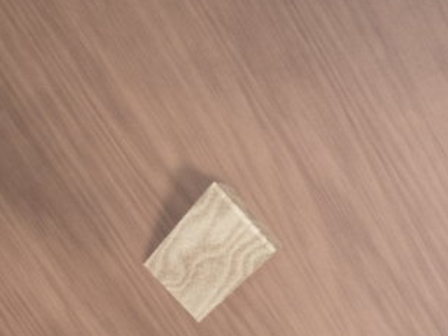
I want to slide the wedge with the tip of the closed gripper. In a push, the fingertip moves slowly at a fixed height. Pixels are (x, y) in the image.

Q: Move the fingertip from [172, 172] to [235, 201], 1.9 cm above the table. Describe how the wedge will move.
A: It slides, and turns clockwise by about 35° (seen from above).
